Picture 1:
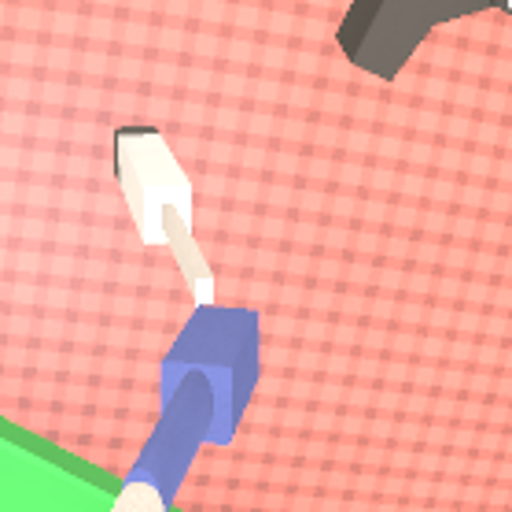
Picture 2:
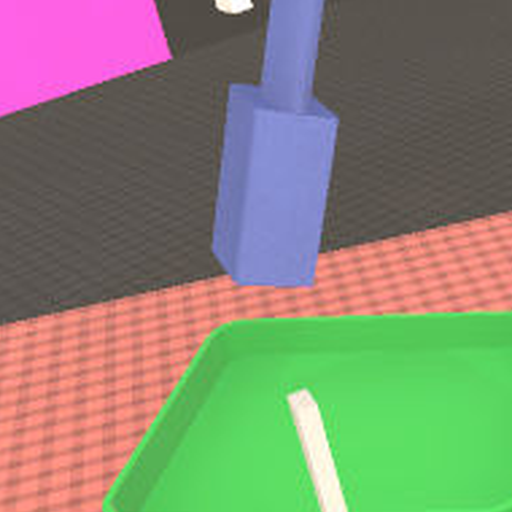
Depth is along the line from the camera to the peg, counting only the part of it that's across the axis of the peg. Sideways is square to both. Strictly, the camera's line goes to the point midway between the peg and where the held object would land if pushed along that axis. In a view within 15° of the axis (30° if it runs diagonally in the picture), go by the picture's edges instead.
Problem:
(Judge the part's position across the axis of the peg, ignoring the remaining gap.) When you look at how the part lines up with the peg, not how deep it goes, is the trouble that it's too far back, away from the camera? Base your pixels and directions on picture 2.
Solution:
Yes

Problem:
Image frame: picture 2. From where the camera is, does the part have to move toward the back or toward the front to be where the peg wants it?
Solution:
front

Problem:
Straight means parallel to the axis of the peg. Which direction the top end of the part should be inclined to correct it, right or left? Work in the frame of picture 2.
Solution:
It should be inclined to the left.

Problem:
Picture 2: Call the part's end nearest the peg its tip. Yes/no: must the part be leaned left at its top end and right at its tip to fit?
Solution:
yes

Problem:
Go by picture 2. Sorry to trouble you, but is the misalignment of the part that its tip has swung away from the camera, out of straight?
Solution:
No
